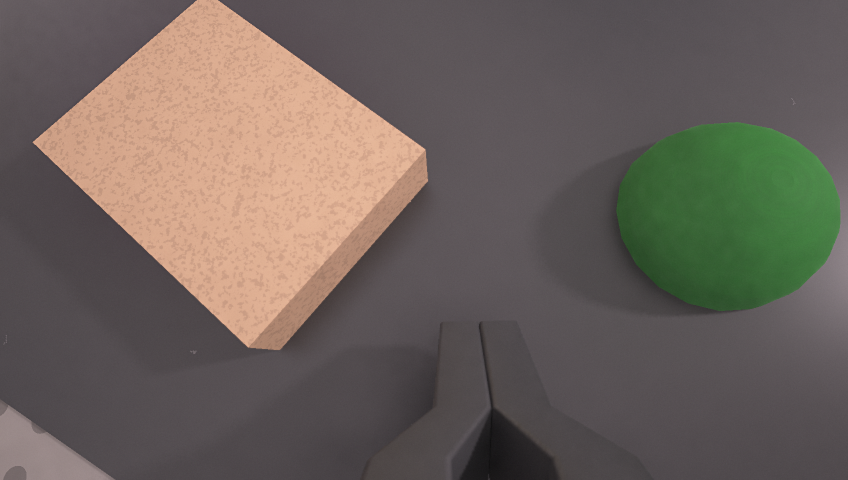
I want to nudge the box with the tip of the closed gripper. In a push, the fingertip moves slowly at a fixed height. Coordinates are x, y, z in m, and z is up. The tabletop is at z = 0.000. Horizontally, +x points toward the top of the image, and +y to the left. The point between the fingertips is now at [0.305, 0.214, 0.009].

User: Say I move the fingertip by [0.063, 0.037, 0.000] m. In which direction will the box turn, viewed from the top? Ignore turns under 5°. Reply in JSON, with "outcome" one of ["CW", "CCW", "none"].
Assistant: {"outcome": "CCW"}

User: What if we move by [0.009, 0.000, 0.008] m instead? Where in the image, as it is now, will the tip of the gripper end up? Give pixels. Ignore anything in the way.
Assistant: [479, 320]
